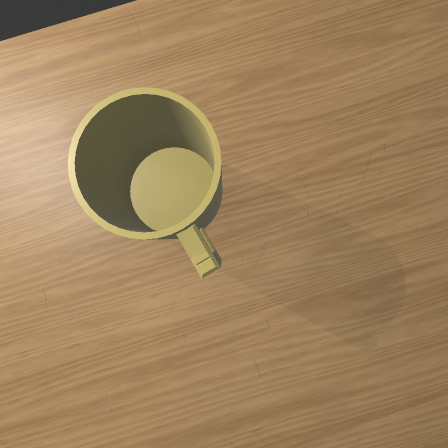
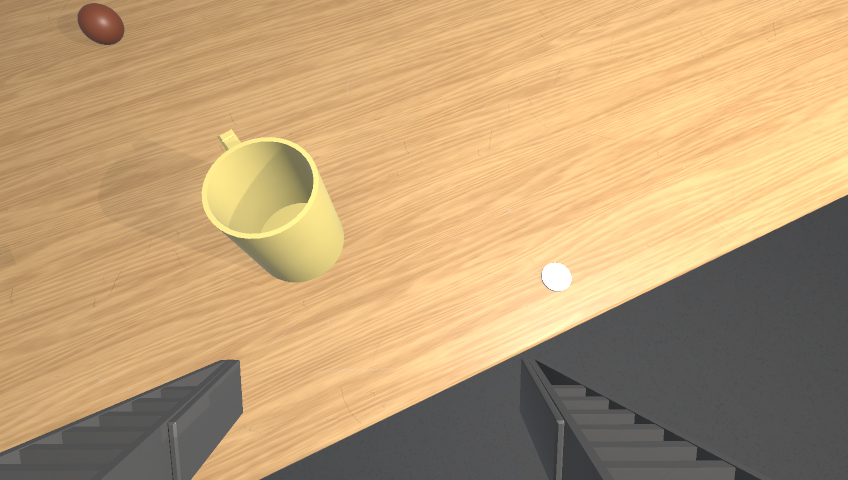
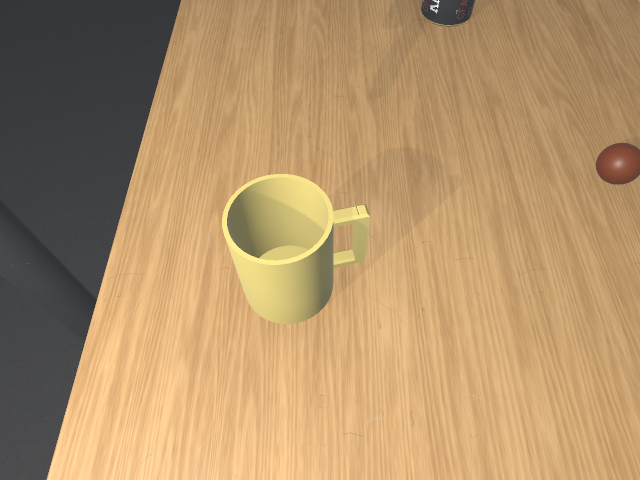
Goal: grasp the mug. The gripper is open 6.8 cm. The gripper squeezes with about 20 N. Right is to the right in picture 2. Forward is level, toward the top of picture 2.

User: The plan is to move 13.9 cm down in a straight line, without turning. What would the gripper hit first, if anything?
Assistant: Nothing
